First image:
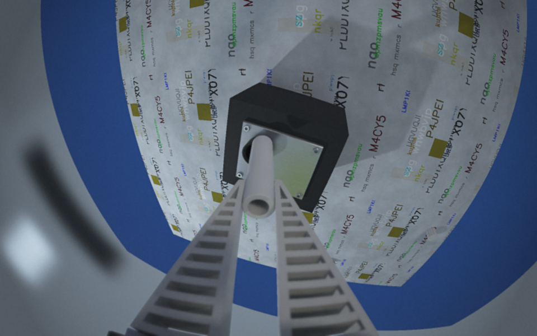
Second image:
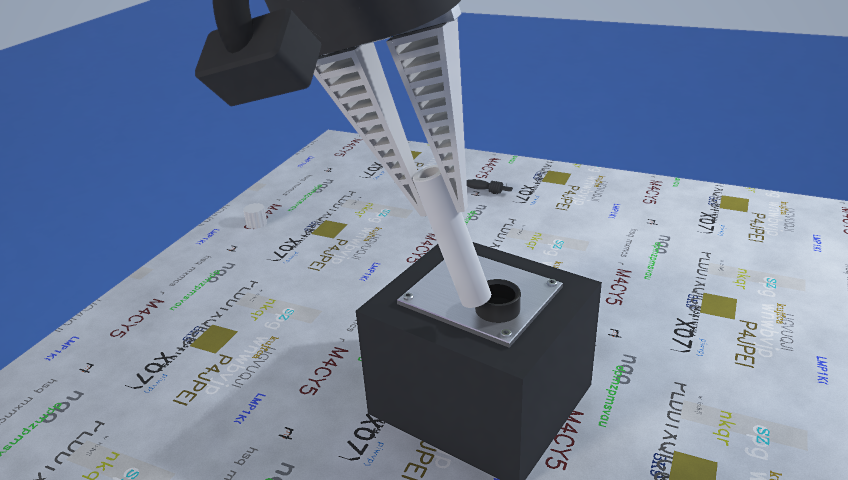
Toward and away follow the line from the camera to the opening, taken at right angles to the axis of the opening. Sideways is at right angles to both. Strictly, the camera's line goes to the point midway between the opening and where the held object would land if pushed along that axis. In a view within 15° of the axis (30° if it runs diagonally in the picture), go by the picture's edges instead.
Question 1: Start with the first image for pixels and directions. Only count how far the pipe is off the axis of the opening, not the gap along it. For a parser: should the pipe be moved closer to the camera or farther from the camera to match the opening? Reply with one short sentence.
It should be moved farther from the camera.
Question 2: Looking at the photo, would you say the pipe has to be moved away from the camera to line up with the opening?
Yes
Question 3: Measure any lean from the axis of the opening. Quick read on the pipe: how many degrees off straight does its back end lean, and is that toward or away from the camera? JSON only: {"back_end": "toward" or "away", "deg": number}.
{"back_end": "toward", "deg": 12.3}
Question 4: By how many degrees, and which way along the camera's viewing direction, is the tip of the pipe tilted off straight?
12.3° away from the camera
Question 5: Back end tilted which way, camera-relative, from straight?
Toward the camera.
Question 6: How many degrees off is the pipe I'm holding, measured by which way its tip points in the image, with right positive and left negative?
-12.1°
